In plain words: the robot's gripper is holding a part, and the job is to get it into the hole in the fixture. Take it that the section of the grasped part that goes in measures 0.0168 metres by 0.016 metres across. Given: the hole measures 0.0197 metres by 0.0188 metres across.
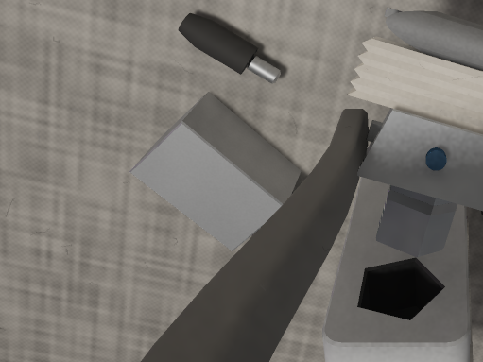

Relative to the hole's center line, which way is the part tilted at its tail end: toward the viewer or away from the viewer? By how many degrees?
16° away
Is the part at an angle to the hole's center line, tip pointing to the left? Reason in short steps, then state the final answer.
Tip at (406, 240)
50 mm back along its center line: (469, 33)
If it were straight, that would be at (398, 36)
The difference has a component of 75.3 px to the right
At about 4.71 px/mm, that's 75.3 / 4.71 = 16.0 mm
Its tail end leans asin(16.0 / 50) = 19° that way, so its tip points to the left
=> Yes
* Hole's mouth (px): (398, 286)
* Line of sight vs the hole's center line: 48°
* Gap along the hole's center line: 13.2 mm
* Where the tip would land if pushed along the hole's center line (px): (408, 285)
